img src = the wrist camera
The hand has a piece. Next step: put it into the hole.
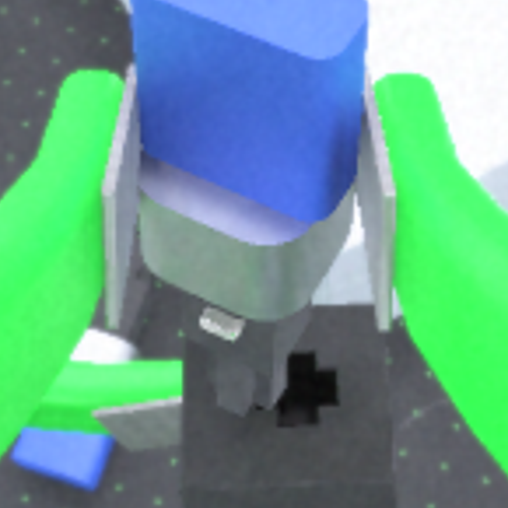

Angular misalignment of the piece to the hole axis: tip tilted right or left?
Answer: left
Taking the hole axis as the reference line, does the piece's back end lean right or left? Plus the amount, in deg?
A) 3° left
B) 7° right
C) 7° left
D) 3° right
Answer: B
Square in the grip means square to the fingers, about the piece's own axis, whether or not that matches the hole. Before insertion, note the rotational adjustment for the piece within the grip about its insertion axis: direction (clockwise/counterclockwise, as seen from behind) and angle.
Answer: Counterclockwise, 29°
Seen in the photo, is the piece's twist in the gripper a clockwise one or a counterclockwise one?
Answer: It's a clockwise twist.
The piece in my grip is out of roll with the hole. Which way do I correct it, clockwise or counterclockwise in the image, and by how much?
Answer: Counterclockwise, by 29°.
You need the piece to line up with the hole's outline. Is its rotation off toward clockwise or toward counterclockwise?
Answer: It's off toward clockwise.
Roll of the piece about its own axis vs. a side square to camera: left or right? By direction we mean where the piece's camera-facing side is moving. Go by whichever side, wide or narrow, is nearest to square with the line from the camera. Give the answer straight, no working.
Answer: left
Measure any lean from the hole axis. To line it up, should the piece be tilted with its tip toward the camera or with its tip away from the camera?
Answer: Tilt it 4° with its tip away from the camera.
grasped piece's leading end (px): [247, 385]
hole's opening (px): [296, 387]
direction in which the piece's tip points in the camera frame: [0.01, 0.66, 0.75]
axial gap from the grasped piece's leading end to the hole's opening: 2.0 mm
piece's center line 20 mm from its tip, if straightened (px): [222, 278]
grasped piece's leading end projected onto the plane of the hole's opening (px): [249, 394]
